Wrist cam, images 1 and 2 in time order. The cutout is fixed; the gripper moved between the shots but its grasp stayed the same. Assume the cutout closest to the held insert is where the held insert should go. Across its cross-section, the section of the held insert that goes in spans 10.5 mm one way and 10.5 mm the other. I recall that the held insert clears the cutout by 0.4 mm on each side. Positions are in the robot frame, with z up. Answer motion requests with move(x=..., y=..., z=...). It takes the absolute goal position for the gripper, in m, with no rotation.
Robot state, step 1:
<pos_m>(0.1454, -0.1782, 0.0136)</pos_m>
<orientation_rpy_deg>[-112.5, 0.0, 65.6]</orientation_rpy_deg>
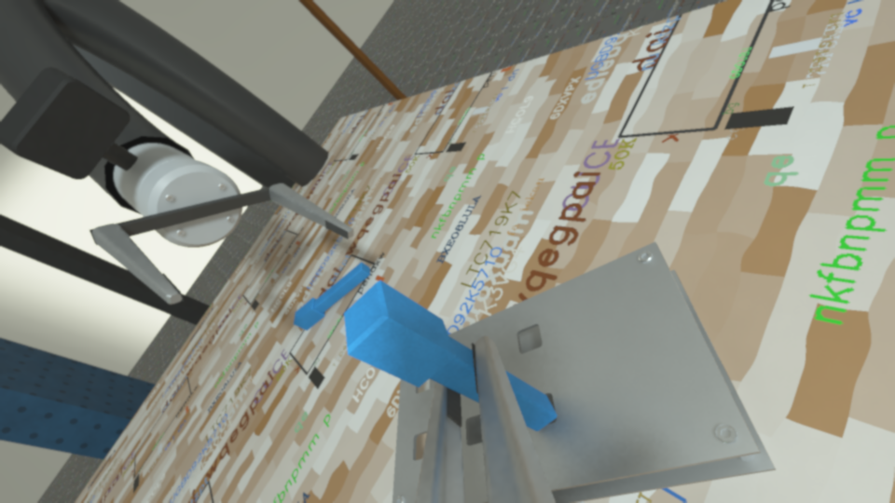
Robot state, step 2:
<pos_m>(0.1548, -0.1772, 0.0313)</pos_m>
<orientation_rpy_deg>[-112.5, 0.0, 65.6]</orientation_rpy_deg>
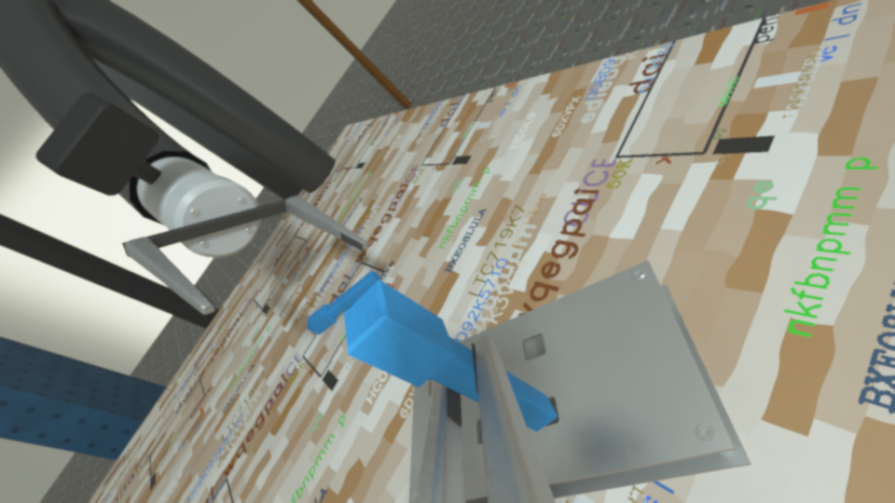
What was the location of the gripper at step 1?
(0.1454, -0.1782, 0.0136)
